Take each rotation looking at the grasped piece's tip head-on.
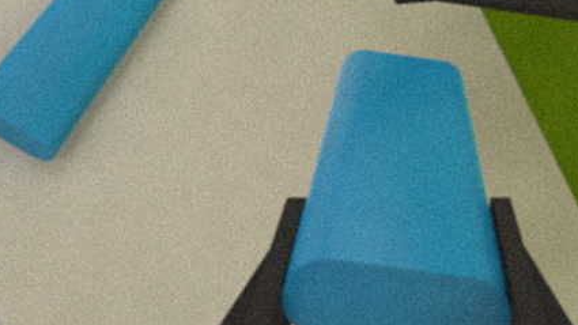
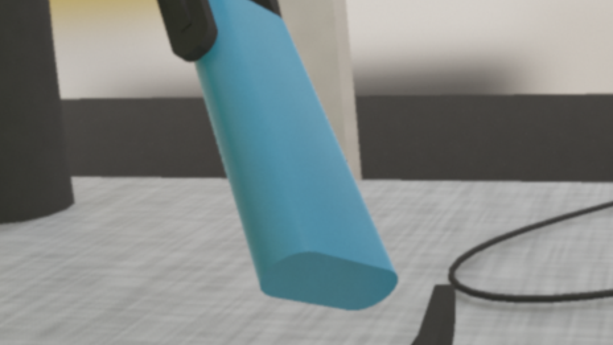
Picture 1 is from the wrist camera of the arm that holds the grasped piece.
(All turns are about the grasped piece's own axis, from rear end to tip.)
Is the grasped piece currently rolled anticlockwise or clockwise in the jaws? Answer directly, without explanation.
Anticlockwise
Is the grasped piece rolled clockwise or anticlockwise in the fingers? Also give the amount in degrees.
9 degrees anticlockwise
